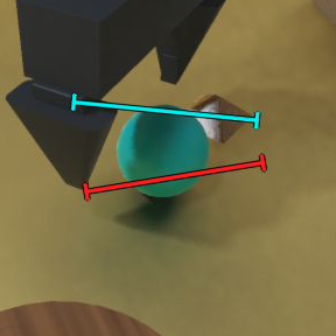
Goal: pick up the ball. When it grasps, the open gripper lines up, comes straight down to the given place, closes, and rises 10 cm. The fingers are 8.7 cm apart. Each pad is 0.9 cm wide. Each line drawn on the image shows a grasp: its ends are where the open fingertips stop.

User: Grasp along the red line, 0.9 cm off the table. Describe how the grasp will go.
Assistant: It's held firmly, and lifts cleanly.
